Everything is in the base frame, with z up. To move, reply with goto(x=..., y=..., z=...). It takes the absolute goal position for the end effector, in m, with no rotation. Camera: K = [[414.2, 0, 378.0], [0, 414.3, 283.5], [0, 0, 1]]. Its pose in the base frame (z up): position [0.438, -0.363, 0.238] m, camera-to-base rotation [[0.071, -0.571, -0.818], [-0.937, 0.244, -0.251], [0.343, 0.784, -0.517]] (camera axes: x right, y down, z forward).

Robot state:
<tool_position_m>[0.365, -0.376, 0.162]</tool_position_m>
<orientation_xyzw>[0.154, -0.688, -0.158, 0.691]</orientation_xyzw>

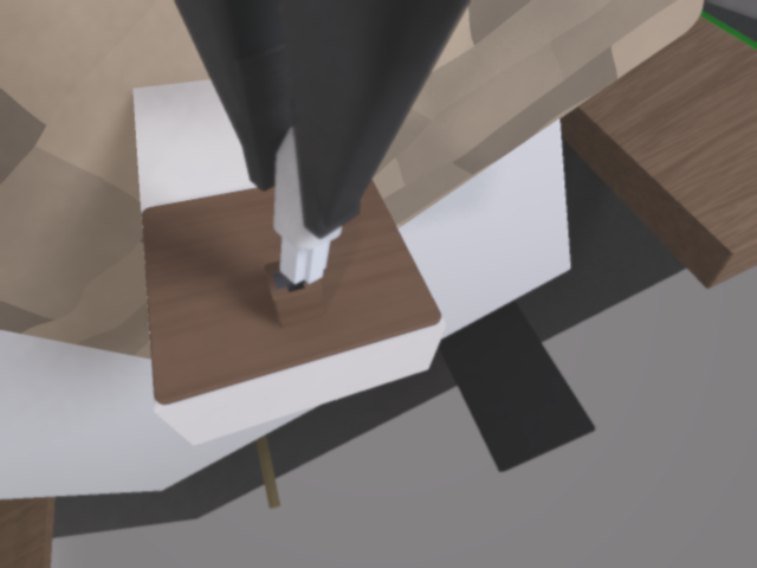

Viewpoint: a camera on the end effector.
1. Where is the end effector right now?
[0.365, -0.376, 0.162]
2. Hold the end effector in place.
goto(x=0.365, y=-0.376, z=0.162)
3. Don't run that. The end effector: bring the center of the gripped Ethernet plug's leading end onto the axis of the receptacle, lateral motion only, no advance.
goto(x=0.365, y=-0.373, z=0.156)
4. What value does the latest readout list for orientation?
[0.154, -0.688, -0.158, 0.691]
